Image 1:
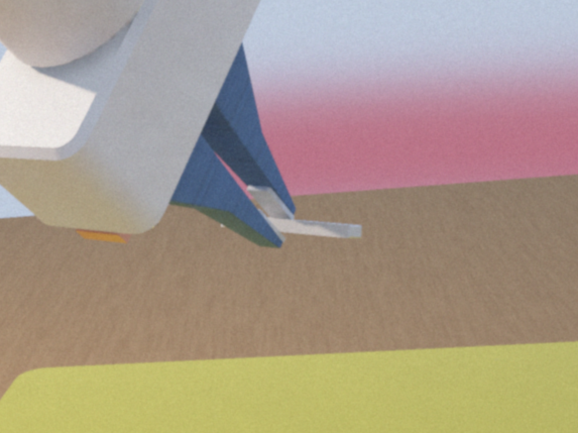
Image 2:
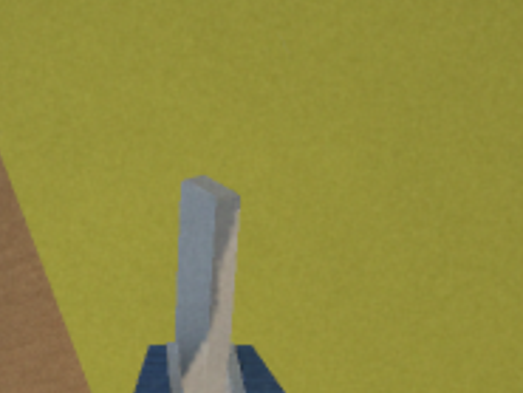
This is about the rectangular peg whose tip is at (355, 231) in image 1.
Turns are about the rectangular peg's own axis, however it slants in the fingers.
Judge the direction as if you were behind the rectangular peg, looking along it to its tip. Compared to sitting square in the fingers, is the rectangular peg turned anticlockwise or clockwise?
Clockwise
